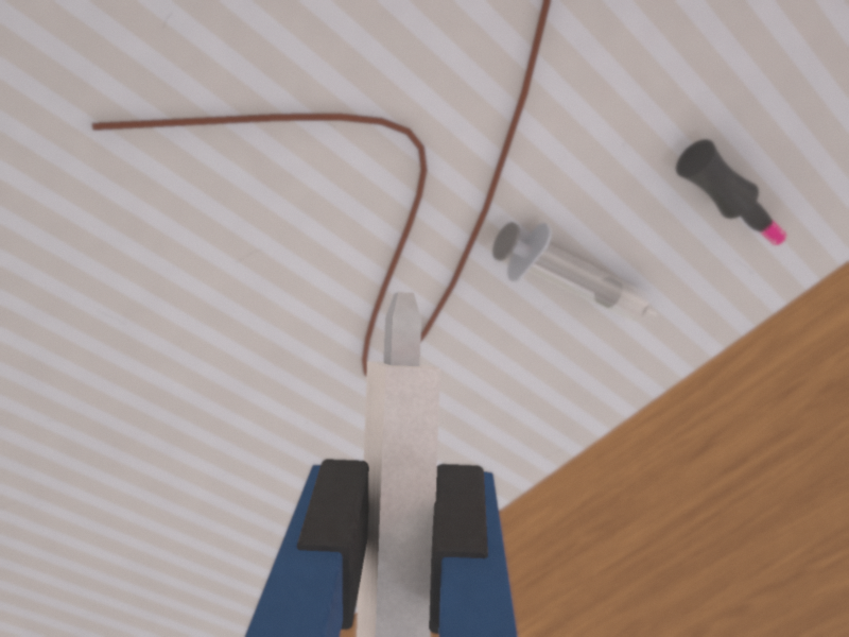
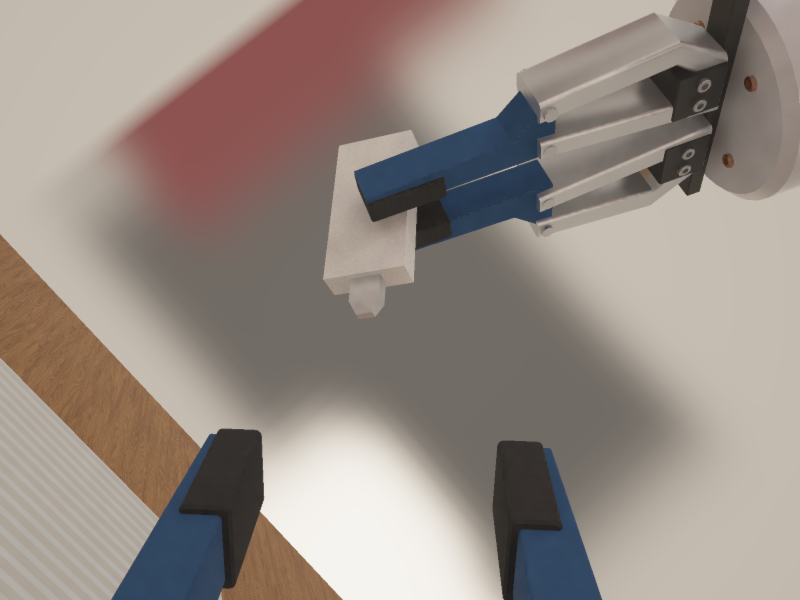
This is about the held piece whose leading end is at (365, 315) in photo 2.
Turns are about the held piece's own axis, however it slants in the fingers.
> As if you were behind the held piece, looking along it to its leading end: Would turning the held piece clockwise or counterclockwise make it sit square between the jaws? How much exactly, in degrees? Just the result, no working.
Counterclockwise, 12 degrees

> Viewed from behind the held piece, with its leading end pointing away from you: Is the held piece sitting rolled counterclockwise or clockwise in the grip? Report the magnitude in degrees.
Clockwise, 12 degrees

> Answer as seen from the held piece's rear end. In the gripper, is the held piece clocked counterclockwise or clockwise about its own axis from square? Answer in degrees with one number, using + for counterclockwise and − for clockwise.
-12

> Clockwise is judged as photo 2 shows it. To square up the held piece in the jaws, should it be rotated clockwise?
Yes
